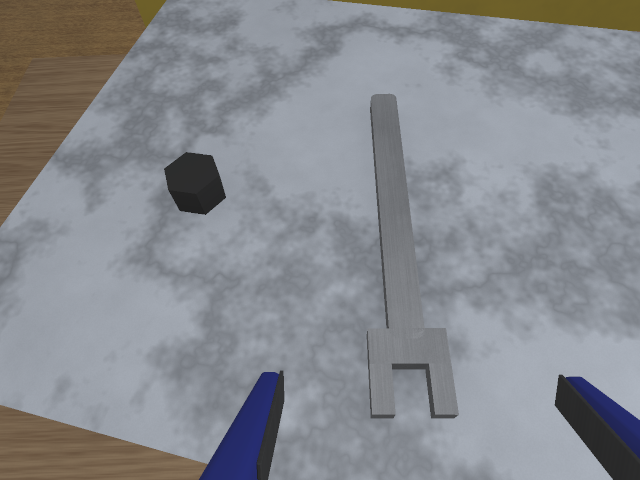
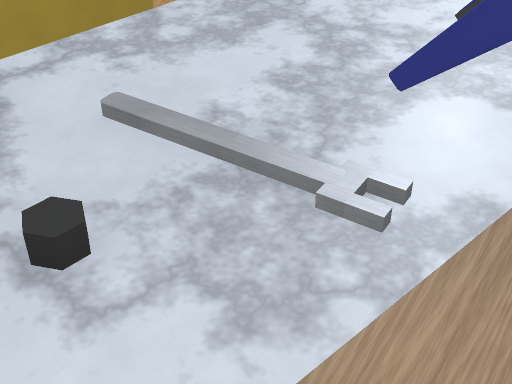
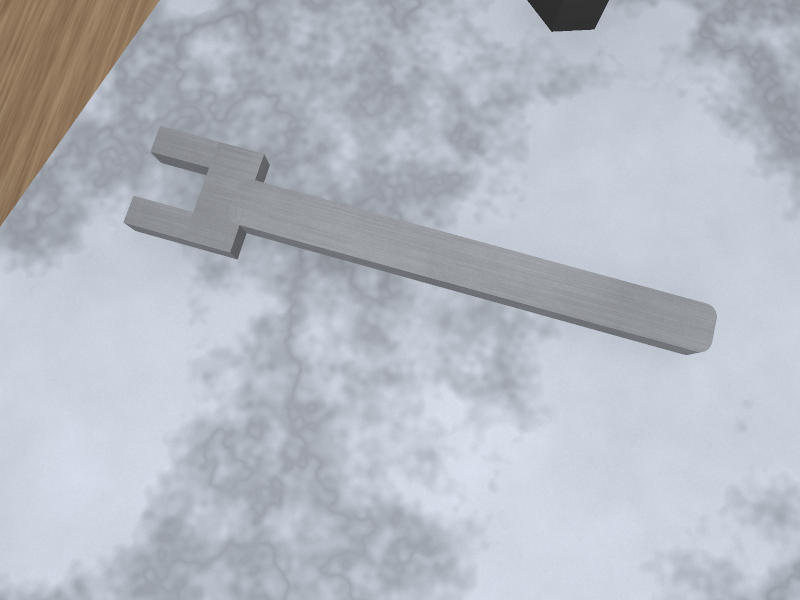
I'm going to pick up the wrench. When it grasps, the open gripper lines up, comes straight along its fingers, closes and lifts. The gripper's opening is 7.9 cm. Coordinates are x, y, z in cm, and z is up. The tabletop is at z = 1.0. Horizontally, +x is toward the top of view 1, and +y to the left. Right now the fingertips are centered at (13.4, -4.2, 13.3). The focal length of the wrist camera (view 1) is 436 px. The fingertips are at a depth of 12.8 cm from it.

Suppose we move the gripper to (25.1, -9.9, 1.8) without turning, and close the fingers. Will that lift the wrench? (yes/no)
no

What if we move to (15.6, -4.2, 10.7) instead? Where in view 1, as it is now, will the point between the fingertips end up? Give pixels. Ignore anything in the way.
(400, 341)

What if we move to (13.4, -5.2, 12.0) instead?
(443, 396)

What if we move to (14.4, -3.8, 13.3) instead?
(402, 353)
